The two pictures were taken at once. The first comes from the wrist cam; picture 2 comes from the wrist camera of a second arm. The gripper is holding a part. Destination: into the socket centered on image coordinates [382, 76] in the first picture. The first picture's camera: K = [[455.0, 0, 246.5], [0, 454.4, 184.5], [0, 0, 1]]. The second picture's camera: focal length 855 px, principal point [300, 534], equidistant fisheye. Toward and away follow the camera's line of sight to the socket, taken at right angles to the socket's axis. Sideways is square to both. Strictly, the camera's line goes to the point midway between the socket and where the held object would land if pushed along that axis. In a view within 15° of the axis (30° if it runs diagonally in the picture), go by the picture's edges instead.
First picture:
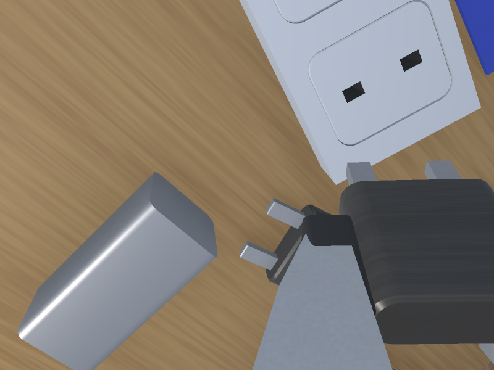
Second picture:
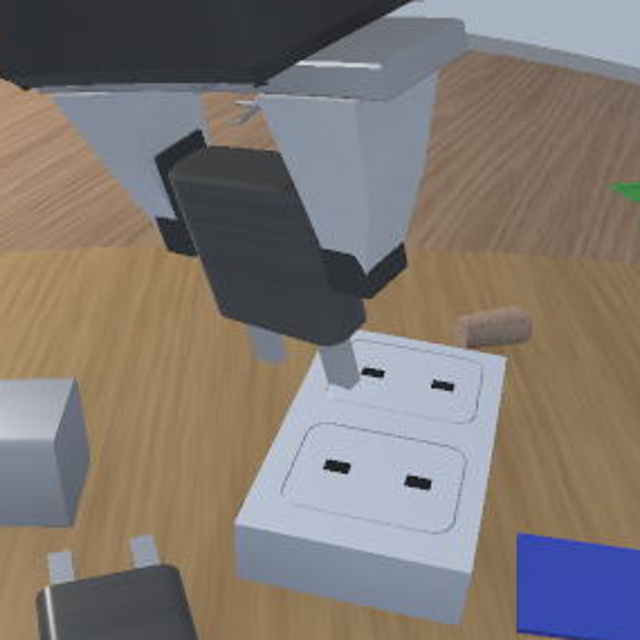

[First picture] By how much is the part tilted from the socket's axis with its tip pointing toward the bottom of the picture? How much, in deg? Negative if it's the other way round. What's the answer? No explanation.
-16
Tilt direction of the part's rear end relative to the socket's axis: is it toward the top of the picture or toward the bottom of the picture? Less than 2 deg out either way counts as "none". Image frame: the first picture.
down
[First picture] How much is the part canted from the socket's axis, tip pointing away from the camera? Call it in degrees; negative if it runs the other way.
1
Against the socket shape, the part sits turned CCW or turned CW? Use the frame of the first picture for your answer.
CW
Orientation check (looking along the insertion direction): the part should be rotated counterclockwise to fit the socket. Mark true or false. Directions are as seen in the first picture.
True
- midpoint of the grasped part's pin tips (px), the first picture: [396, 166]
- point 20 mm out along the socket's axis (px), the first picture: [408, 87]
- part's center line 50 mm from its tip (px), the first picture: [462, 309]
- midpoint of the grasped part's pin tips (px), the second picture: [307, 370]
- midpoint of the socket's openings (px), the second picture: [377, 474]
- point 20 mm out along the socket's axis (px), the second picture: [384, 413]
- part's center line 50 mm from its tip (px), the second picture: [248, 178]
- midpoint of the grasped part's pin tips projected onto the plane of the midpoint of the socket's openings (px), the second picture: [303, 491]
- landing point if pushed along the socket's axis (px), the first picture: [351, 130]
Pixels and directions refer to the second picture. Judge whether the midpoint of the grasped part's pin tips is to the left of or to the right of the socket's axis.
left
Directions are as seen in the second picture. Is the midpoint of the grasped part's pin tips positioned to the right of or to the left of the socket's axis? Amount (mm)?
left, 19.0 mm
